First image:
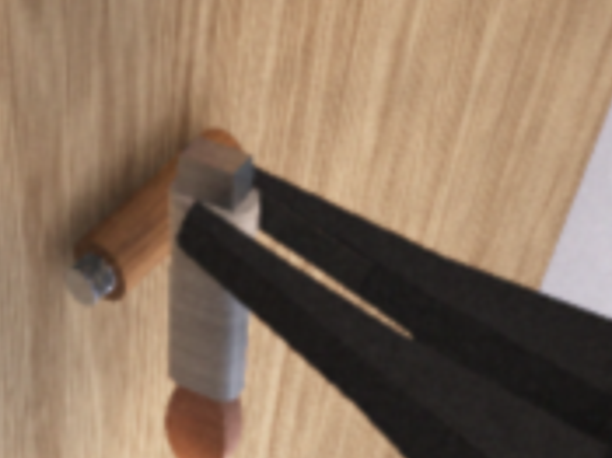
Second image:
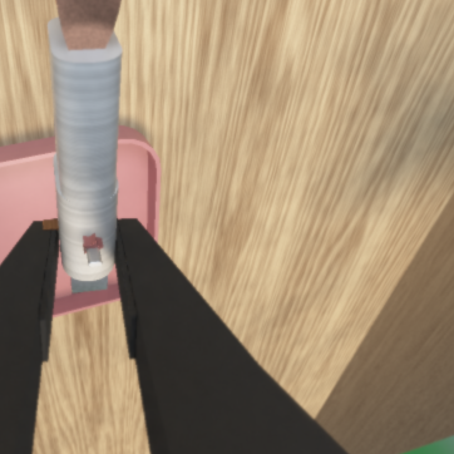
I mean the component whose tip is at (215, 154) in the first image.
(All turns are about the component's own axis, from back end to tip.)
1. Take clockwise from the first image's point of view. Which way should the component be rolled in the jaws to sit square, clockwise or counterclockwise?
Counterclockwise
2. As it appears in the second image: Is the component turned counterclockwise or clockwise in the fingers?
Counterclockwise
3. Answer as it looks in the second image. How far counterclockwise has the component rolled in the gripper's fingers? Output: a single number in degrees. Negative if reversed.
+6
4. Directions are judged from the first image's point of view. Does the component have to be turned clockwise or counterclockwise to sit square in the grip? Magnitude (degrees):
Counterclockwise, 6°
